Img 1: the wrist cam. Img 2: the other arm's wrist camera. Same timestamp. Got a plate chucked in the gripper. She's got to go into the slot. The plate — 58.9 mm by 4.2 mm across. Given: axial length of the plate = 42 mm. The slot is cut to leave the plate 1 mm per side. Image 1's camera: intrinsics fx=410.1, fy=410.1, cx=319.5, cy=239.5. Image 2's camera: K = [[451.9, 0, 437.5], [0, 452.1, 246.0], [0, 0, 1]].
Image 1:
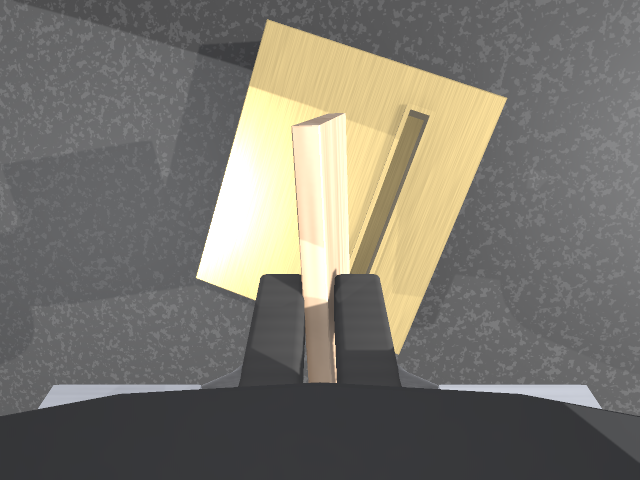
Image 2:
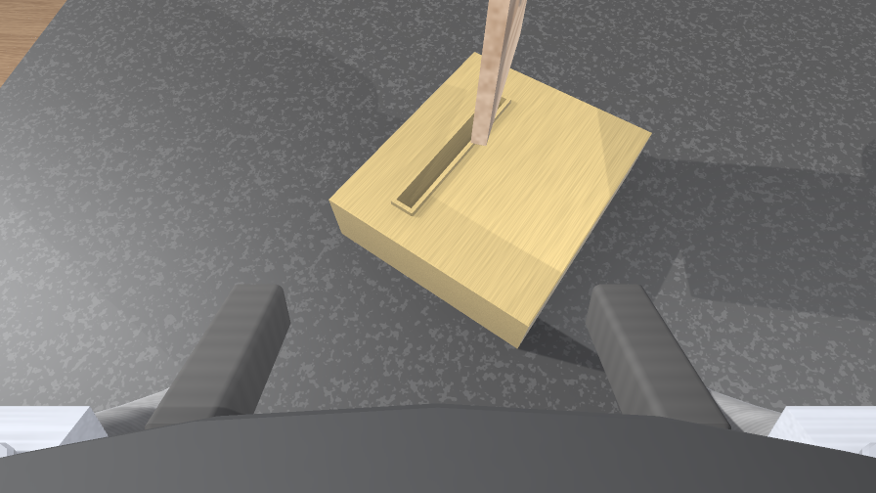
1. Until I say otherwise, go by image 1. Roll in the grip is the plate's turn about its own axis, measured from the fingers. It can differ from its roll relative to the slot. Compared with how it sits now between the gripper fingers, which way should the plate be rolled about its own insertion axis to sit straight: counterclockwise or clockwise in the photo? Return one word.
clockwise

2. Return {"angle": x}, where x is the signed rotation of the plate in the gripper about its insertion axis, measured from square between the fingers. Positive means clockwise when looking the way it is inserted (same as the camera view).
{"angle": -3}

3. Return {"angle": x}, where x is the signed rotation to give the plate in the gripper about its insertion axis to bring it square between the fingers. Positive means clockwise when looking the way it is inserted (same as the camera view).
{"angle": 3}

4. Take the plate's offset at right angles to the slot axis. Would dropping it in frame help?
No

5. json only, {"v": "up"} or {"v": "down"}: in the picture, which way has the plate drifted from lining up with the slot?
{"v": "down"}

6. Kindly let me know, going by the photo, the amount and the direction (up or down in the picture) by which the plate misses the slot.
Down, 3.5 mm

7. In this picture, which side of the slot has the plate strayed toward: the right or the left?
It has strayed toward the left.

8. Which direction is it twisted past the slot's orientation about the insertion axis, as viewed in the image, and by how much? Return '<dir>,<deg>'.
counterclockwise,20

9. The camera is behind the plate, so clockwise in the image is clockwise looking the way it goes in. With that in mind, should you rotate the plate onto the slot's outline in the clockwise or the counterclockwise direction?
Rotate it in the clockwise direction.

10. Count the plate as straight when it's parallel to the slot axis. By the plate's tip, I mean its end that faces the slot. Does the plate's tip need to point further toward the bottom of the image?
Yes
